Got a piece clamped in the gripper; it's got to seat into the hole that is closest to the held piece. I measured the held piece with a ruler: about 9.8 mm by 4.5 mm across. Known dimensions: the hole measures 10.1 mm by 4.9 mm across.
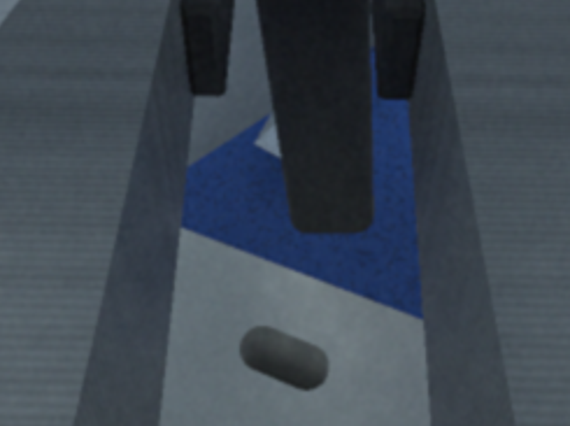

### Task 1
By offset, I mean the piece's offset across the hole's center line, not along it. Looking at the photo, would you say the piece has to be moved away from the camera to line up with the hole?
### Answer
No
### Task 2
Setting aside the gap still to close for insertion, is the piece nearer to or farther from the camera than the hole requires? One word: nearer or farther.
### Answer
farther
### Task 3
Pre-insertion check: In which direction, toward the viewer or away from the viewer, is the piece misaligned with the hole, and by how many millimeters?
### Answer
Away from the viewer, 13.0 mm
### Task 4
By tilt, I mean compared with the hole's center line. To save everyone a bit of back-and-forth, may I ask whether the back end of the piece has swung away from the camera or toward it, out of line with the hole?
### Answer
Toward
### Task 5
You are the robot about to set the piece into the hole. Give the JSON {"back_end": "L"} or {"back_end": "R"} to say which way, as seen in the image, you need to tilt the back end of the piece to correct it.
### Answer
{"back_end": "R"}
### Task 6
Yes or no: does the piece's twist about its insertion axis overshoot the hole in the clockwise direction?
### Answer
No
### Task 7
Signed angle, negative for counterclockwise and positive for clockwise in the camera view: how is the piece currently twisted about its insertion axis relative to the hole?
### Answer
-21.4°
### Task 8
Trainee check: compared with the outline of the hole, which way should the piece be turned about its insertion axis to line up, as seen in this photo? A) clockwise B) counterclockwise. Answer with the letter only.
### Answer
A
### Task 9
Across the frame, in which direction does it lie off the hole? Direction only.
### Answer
right
